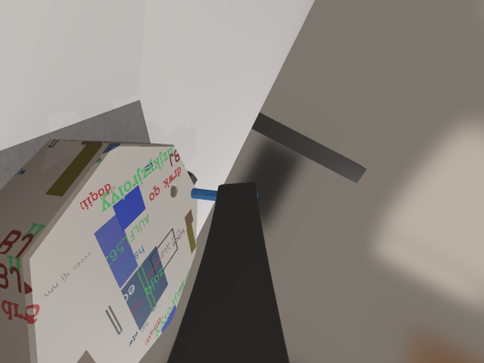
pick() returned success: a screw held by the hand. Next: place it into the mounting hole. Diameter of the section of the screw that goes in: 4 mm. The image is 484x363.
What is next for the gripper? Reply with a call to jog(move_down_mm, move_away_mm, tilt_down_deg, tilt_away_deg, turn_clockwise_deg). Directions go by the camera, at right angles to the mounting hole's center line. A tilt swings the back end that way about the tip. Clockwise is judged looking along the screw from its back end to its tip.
jog(0.0, 0.0, 0, 0, 0)
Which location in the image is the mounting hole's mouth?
(174, 190)
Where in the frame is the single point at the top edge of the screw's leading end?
(193, 187)
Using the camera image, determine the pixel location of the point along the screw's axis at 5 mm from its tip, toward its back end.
(205, 194)
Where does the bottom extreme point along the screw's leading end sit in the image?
(192, 198)
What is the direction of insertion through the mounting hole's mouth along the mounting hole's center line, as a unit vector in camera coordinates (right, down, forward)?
[-0.96, -0.10, 0.25]
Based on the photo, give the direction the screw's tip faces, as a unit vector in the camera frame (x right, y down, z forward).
[-0.96, -0.09, 0.26]
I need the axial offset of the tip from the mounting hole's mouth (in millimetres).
7.9
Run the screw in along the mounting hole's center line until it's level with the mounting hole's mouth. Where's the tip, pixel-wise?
(174, 190)
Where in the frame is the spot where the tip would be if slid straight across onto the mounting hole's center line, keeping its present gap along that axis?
(193, 193)
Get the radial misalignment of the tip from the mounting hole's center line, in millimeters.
0.0
